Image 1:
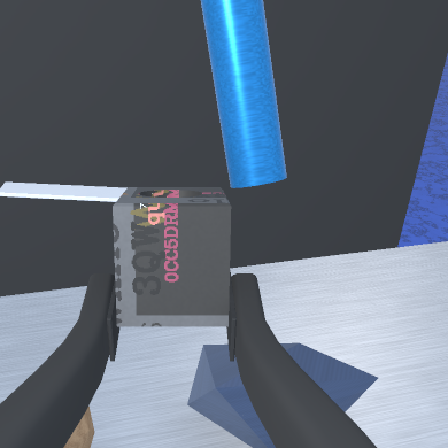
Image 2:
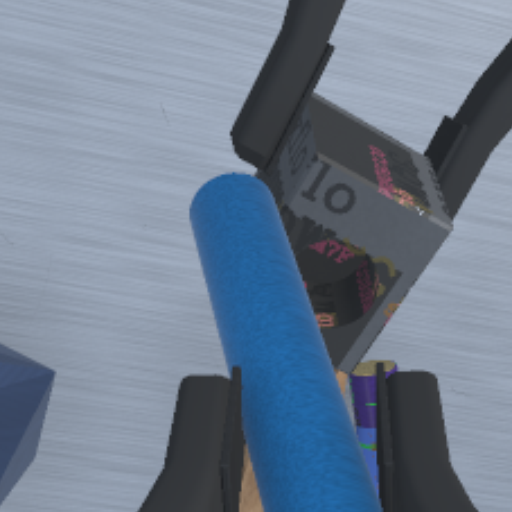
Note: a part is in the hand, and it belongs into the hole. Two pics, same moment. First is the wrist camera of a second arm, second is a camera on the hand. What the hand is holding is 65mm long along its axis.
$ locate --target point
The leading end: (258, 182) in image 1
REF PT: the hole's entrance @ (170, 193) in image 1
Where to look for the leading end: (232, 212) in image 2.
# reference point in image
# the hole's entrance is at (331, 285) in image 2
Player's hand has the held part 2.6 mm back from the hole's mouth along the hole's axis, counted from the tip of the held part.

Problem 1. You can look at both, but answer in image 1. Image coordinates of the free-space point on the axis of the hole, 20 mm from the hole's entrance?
(170, 90)
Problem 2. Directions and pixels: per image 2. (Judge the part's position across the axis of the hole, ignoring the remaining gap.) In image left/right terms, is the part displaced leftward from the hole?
Yes
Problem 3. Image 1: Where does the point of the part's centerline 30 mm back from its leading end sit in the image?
(234, 20)
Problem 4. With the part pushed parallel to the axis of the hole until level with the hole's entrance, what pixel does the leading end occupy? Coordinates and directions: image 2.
(232, 203)
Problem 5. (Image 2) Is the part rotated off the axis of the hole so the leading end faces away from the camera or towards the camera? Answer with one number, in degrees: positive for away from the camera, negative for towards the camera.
-7
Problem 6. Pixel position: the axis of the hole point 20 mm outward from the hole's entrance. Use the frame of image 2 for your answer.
(343, 362)
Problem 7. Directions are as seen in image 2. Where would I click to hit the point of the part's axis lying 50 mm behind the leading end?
(312, 476)
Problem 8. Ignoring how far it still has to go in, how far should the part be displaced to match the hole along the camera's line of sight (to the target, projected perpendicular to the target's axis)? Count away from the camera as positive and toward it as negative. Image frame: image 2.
+13 mm
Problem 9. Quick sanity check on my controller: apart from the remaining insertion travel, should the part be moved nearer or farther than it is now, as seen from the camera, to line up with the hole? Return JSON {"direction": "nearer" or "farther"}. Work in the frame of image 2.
{"direction": "farther"}
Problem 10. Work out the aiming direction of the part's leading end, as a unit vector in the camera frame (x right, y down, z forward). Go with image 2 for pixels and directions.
[-0.21, -0.71, 0.68]
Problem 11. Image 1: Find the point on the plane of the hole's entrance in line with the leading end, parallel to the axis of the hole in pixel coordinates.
(258, 195)
